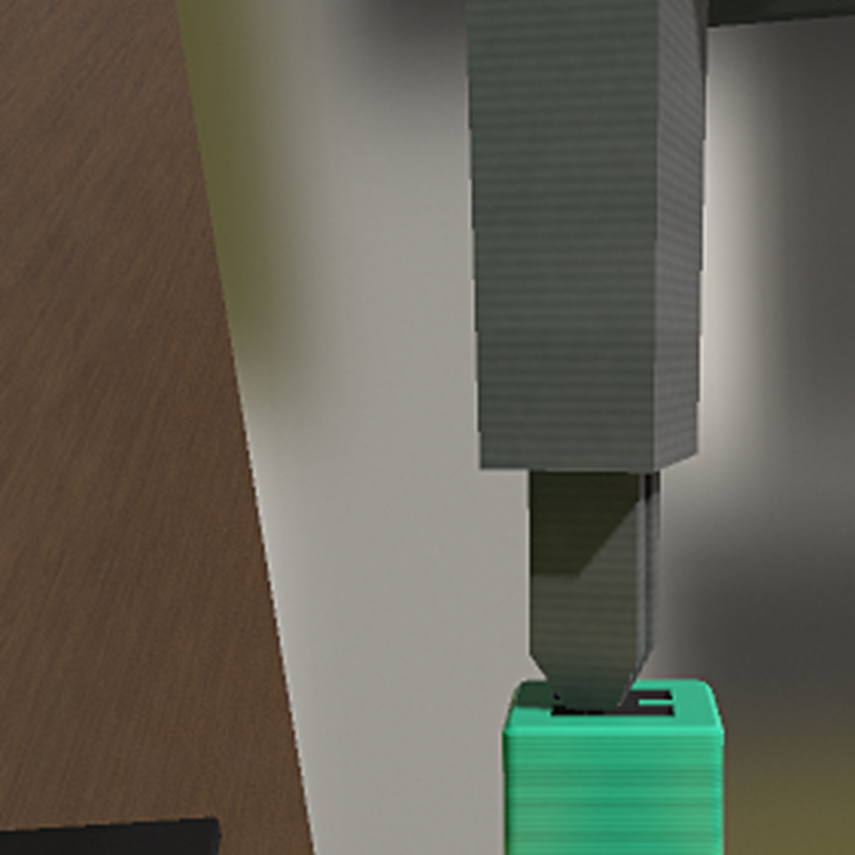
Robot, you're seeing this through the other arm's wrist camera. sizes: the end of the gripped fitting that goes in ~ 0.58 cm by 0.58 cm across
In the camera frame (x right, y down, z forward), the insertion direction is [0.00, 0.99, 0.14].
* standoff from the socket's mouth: 0.1 mm
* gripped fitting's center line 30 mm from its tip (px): [595, 134]
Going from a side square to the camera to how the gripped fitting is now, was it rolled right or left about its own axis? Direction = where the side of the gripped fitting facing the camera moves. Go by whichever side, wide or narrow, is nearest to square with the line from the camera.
left
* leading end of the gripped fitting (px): [596, 705]
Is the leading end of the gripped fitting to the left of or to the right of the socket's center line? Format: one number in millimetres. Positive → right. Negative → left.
-0.9
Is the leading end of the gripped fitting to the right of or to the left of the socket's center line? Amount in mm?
left, 0.9 mm
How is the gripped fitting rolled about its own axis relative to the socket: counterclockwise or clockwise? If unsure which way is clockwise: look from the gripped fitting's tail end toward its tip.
clockwise
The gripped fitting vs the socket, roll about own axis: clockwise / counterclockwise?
clockwise
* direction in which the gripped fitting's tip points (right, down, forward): [0.00, 0.99, 0.14]
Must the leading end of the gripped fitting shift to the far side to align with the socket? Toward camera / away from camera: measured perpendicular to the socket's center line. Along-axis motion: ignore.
yes
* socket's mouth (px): [612, 701]
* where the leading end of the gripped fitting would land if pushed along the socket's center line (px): [596, 707]
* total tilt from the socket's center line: 0°
